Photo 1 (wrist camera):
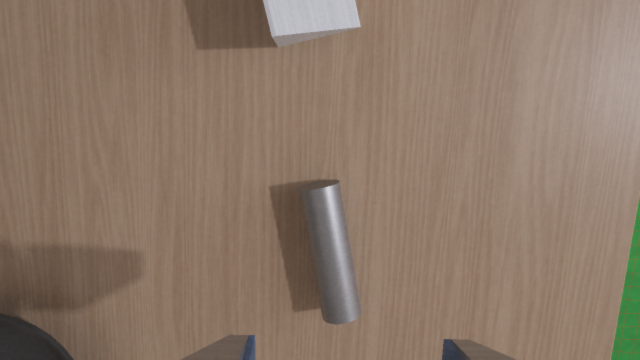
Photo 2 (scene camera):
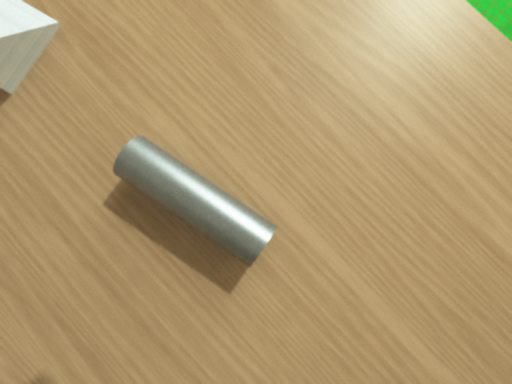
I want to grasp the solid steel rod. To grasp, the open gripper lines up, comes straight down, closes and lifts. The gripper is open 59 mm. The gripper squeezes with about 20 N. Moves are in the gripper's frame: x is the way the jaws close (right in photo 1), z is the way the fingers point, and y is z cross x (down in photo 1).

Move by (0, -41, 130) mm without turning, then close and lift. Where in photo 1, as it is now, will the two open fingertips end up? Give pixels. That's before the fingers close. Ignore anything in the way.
(282, 167) and (383, 170)

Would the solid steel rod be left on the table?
Yes

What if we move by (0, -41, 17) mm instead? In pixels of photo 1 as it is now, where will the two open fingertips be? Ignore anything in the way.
(262, 216) and (436, 221)

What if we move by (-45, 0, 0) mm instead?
(113, 353) and (301, 357)

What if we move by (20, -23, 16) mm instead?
(320, 269) and (490, 274)
